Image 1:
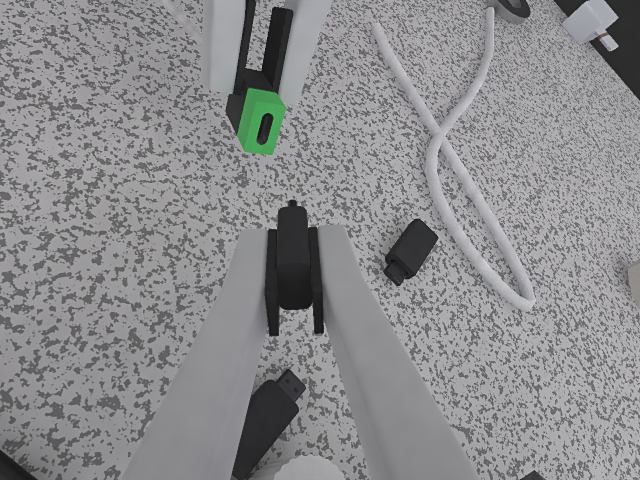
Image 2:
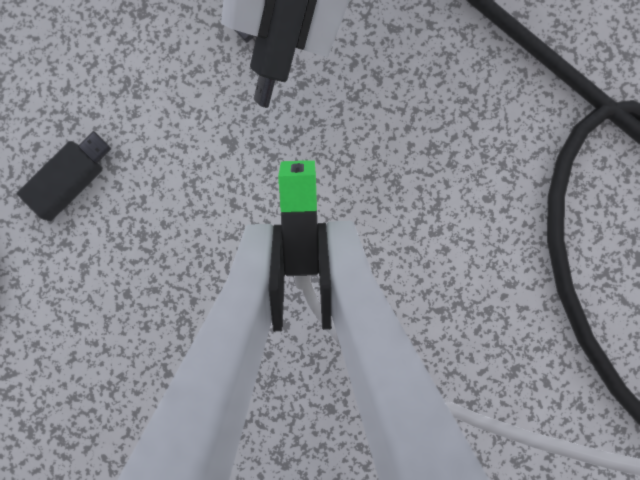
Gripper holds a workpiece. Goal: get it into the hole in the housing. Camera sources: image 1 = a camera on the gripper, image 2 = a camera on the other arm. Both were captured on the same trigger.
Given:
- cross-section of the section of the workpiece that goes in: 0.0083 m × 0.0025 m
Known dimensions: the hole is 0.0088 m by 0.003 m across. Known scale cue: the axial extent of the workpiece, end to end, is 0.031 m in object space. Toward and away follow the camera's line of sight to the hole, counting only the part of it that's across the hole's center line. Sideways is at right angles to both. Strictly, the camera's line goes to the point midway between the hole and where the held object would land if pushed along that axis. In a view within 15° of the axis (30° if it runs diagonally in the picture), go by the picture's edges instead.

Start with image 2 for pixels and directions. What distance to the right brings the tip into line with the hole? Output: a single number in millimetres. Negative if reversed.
7.7

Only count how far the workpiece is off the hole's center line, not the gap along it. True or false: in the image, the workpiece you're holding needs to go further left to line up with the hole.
False

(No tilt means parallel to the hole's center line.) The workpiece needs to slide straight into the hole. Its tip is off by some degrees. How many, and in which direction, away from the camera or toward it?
2.5 degrees, away from the camera.

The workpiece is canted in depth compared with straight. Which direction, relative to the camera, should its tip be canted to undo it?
Toward the camera
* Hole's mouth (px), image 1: (264, 129)
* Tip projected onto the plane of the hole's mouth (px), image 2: (264, 153)

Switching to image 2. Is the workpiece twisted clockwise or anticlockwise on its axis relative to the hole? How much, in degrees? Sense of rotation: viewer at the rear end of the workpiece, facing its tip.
Anticlockwise, 19.0 degrees
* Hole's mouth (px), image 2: (297, 167)
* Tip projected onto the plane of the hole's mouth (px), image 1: (279, 187)
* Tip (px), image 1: (293, 212)

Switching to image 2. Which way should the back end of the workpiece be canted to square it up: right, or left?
It should be canted left.

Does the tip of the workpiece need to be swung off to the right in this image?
Yes.
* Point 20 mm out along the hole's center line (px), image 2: (293, 74)
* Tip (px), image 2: (260, 103)
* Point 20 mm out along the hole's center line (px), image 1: (288, 169)
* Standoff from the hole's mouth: 12.3 mm
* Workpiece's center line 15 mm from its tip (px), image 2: (275, 40)

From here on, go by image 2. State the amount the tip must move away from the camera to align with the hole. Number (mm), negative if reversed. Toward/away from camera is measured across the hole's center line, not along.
-16.9

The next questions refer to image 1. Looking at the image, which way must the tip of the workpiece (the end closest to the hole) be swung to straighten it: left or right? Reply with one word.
left

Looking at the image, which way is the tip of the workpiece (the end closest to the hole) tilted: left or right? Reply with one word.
right

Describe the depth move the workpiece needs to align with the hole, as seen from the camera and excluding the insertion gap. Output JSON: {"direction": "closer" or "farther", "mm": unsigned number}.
{"direction": "closer", "mm": 18.2}

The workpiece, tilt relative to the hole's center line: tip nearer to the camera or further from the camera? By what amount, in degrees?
Further, 12.9 degrees

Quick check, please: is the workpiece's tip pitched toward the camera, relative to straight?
No
